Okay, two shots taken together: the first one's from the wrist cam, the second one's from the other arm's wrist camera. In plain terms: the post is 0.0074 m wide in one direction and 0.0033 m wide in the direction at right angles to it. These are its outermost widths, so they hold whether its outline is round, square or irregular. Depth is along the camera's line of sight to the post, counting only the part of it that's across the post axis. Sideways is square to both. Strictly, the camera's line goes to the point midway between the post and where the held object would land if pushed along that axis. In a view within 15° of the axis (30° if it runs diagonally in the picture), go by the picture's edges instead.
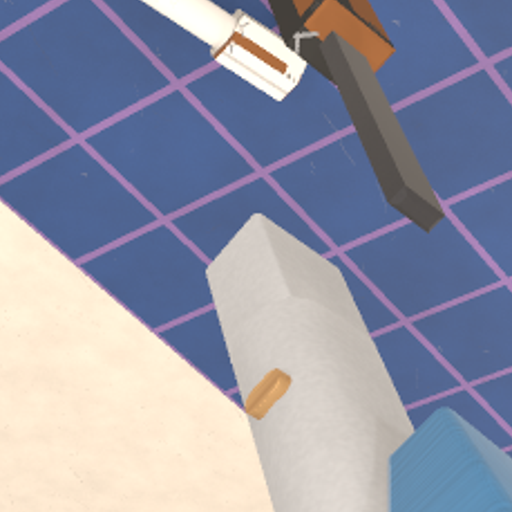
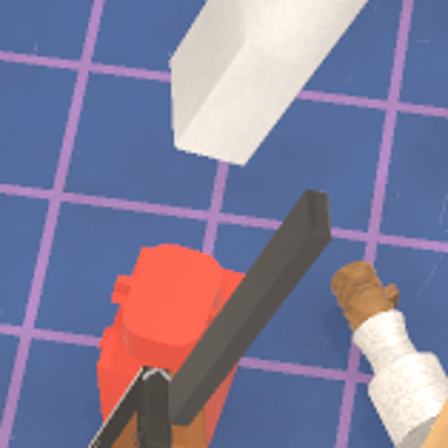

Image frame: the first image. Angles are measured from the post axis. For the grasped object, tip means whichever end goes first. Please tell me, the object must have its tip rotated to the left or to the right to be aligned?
To the right.

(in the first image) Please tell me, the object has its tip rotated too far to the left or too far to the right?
Too far to the left.

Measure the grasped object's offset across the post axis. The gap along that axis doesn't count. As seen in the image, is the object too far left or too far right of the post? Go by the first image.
Too far left

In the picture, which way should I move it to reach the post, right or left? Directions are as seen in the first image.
right

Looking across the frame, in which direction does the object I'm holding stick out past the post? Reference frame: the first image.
To the left.

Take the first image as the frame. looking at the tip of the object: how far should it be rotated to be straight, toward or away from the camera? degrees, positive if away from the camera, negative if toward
-2°
